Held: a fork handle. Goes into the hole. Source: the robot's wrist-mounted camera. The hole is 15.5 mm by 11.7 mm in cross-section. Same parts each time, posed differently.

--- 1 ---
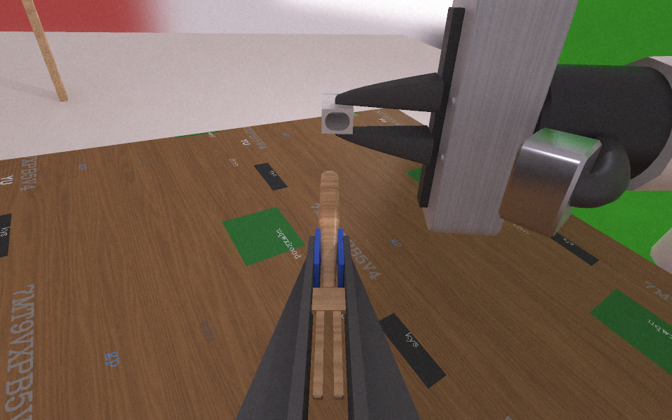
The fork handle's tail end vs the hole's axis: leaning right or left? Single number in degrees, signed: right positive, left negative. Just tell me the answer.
0

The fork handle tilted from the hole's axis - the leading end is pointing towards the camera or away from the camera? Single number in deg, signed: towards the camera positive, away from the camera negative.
0

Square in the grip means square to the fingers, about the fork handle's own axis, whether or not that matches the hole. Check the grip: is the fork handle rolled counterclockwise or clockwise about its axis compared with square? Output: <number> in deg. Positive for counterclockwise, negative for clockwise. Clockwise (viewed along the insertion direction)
0

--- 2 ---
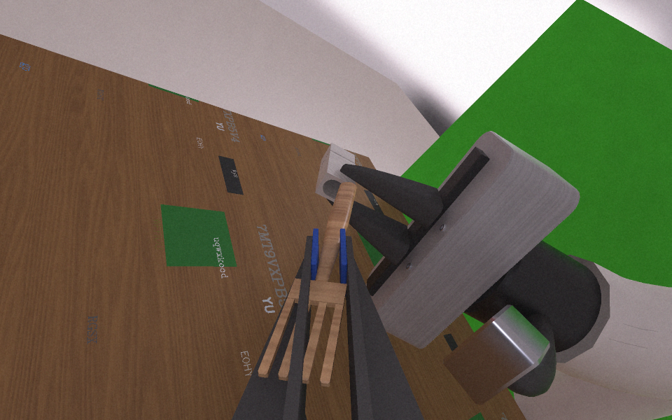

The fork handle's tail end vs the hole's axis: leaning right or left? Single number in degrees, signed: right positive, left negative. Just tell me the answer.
-6

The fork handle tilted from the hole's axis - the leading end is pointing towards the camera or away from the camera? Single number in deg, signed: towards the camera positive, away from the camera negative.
-4

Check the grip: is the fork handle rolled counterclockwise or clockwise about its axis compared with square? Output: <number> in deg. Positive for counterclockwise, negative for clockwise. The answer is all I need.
0

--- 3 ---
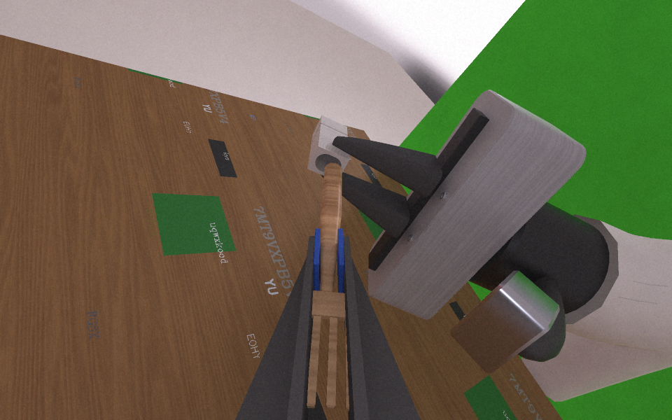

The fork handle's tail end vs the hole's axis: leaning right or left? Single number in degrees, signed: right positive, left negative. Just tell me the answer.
-1

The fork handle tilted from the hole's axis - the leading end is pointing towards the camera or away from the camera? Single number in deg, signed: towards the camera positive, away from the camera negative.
3

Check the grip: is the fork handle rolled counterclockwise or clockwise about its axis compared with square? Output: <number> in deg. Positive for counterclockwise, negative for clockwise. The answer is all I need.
-5

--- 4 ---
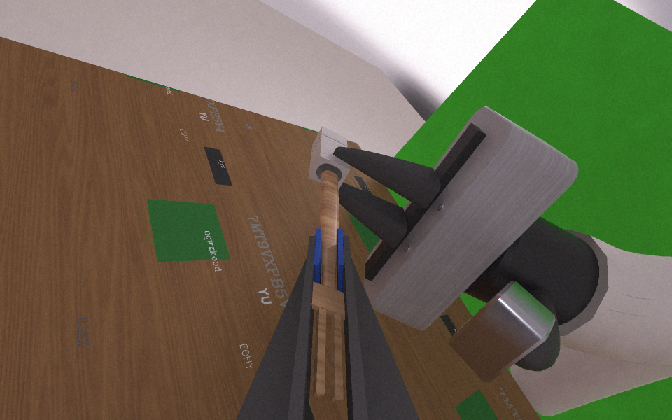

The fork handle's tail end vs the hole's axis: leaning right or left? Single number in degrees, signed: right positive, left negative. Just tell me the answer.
0

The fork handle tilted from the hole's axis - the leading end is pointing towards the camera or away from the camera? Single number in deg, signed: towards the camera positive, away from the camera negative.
0

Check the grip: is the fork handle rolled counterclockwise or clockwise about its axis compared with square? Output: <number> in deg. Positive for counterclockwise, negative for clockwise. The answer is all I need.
-27

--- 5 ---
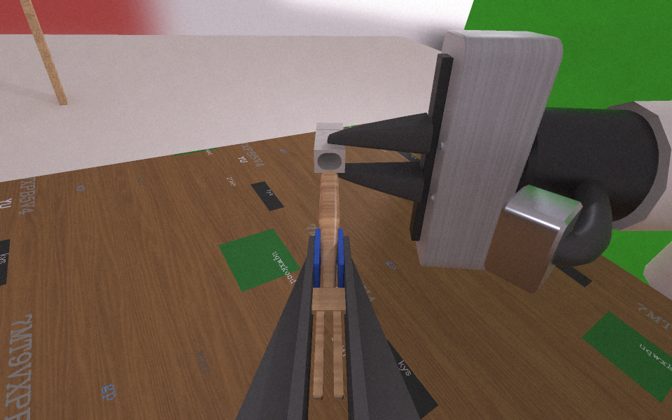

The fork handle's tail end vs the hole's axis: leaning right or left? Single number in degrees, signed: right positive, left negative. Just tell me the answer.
0

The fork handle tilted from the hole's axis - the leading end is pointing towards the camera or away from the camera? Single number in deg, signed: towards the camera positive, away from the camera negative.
0

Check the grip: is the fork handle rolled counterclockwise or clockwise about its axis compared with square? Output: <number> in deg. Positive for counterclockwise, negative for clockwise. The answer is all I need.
0

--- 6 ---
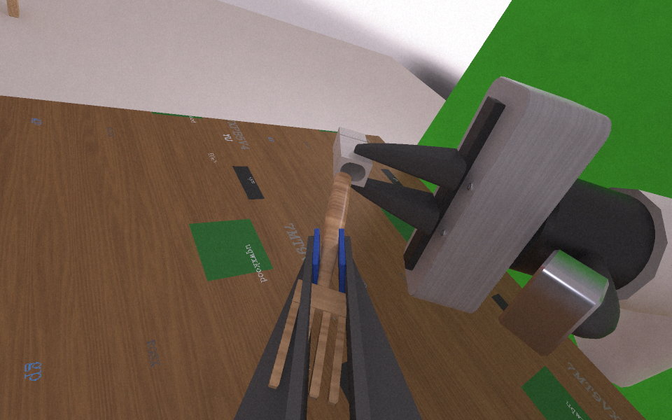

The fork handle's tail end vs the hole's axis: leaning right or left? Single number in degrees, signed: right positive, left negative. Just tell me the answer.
-6

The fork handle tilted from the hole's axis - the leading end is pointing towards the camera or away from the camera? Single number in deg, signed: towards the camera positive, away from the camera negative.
-1

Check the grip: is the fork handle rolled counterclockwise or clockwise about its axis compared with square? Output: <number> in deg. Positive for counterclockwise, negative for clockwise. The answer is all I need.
-17

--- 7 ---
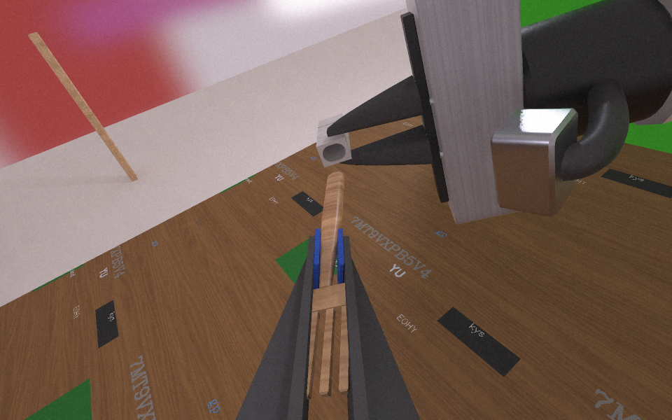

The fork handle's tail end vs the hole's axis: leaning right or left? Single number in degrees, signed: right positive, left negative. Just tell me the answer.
-3

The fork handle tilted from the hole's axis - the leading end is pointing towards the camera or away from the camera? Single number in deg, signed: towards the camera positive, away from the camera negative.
-1

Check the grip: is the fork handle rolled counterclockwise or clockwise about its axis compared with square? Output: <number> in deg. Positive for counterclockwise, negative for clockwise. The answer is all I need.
20

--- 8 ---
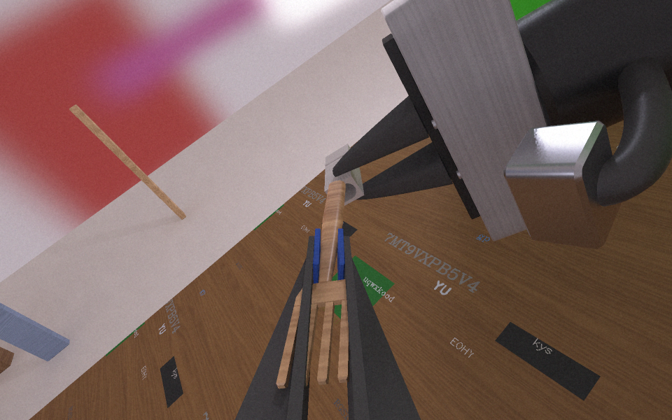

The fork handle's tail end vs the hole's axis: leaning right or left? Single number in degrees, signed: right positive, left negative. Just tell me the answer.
-4

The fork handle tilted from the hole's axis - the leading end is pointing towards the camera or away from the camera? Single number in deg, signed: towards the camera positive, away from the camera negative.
-6

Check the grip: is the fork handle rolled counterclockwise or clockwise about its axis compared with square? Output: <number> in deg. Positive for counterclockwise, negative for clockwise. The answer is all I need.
13
